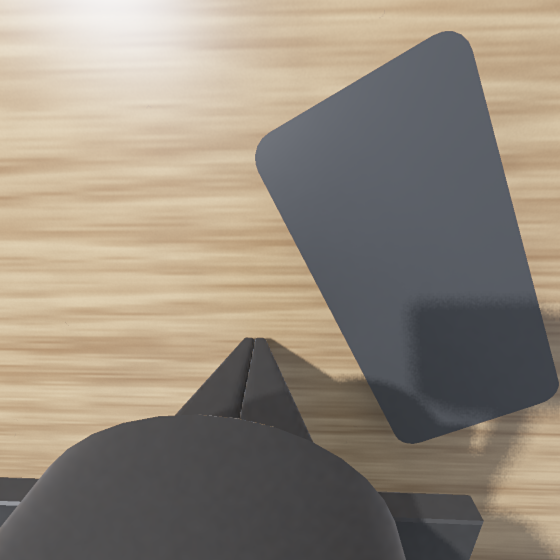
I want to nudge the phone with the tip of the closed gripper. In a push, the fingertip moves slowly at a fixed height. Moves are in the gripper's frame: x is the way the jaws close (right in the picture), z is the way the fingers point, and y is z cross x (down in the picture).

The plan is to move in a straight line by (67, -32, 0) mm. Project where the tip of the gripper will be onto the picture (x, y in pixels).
(418, 286)

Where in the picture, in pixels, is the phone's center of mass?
(420, 283)

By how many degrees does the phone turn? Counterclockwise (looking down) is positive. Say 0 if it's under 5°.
0
